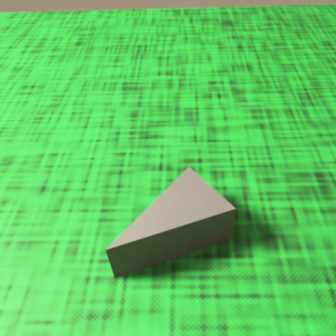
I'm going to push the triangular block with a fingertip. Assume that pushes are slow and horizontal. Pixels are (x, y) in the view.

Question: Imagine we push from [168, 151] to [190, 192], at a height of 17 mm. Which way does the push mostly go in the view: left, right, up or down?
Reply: down

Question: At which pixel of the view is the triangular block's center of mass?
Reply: [179, 221]

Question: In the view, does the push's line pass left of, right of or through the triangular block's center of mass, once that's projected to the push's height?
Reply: Right of it

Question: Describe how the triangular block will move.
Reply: It slides, and turns clockwise by about 25° (seen from above).
